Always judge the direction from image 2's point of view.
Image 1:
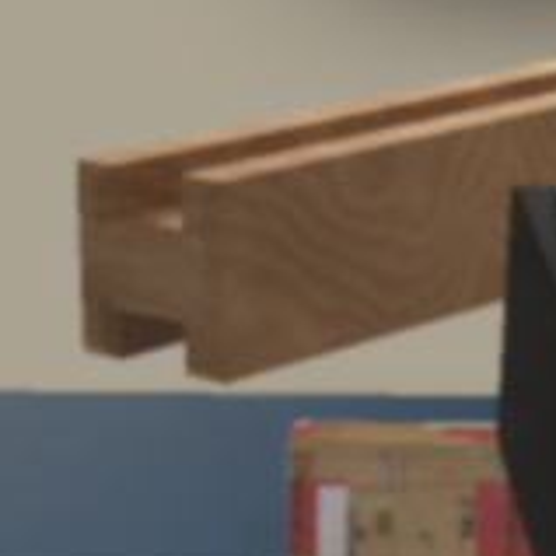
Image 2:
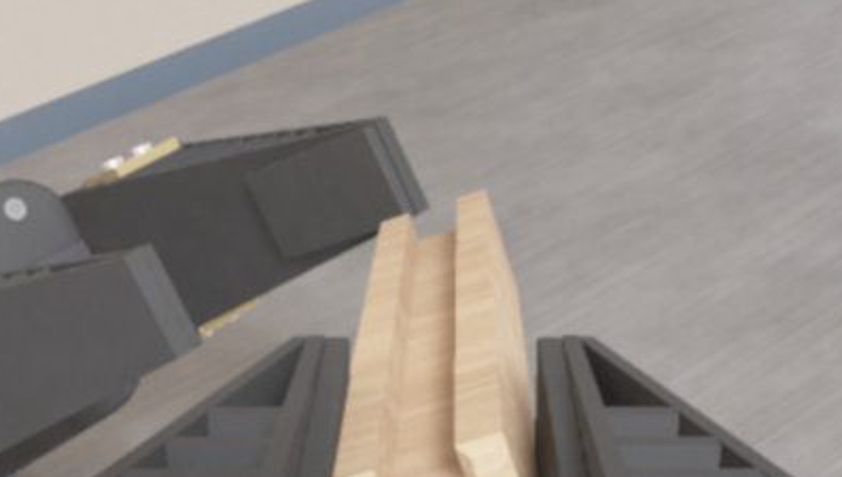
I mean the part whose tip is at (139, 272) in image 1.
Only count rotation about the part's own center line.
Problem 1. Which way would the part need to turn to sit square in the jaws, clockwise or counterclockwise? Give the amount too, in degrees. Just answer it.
Clockwise, 18.1°
